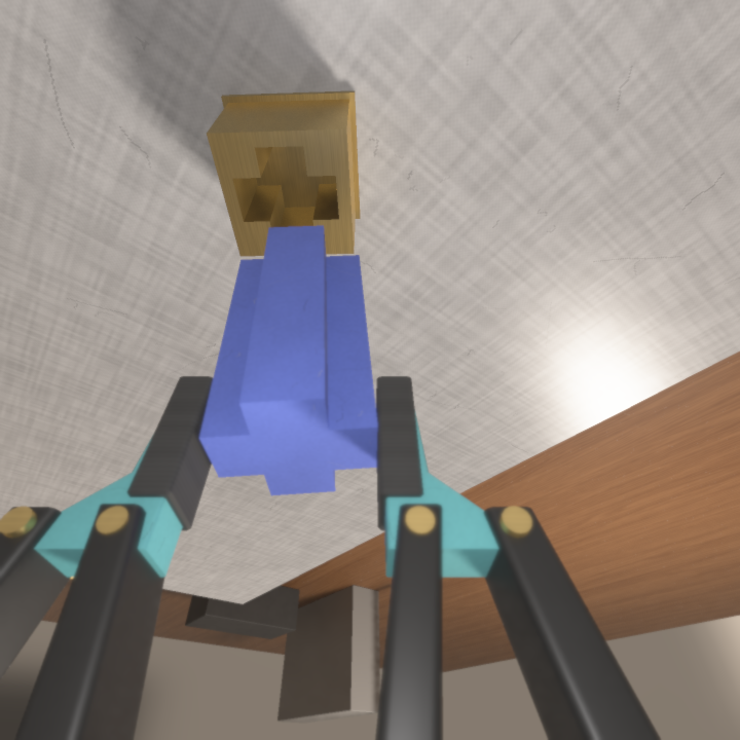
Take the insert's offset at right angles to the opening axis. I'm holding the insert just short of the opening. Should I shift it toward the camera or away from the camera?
I should shift it toward the camera.
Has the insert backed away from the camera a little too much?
Yes
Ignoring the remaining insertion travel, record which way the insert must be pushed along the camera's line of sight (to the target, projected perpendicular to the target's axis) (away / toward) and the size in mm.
Toward, 3.9 mm
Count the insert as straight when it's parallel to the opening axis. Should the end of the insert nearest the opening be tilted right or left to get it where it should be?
right
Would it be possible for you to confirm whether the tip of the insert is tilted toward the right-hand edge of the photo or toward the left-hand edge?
It is tilted toward the left-hand edge.
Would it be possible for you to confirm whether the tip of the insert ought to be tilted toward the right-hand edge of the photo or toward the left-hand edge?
It ought to be tilted toward the right-hand edge.
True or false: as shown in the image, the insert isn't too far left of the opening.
True
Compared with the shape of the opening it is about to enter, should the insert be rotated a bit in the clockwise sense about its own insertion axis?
No
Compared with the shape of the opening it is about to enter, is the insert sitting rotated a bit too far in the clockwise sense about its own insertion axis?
Yes
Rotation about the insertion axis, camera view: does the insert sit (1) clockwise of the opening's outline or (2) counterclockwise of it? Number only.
1
